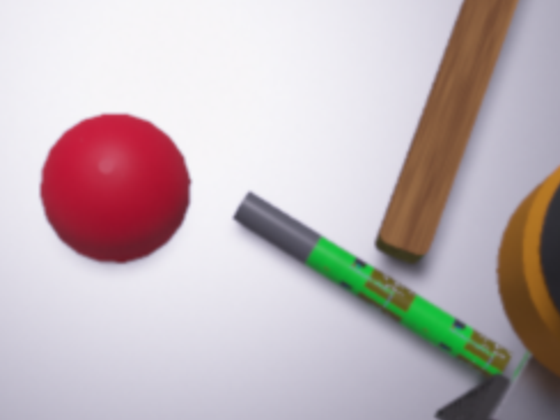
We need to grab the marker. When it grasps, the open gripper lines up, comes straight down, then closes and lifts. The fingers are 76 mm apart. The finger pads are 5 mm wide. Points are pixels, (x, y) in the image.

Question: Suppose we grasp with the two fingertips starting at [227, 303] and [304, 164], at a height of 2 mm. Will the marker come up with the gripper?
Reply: Yes.
